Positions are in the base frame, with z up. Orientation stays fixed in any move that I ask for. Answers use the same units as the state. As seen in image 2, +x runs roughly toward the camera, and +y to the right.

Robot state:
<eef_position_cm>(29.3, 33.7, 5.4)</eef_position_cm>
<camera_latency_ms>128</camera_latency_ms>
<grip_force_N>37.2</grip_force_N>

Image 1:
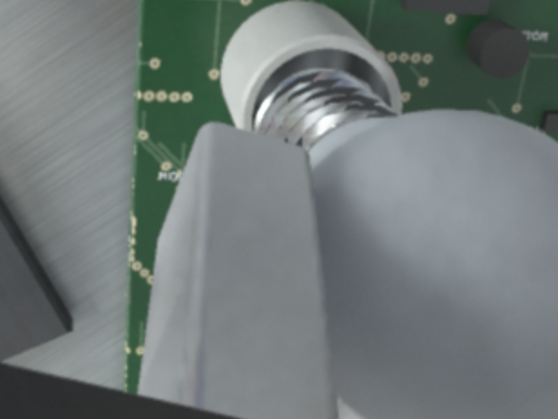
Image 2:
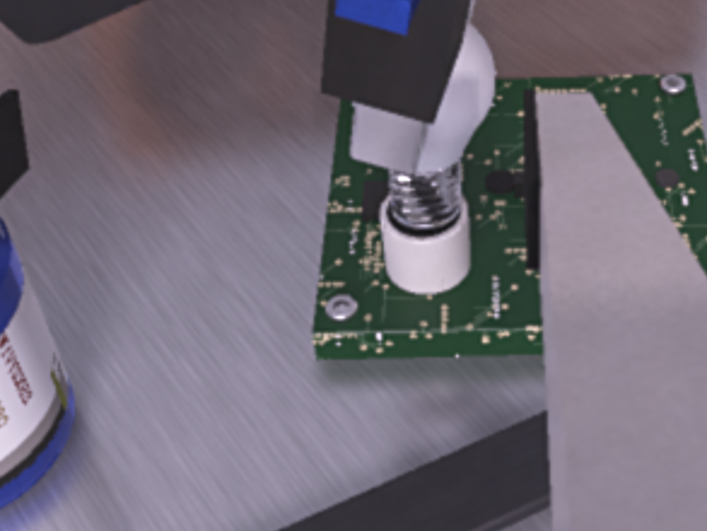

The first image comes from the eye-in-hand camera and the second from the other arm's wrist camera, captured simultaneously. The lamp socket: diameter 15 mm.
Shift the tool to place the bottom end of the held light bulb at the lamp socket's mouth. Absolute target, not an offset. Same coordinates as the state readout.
(29.2, 33.6, 5.2)
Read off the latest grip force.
37.2 N
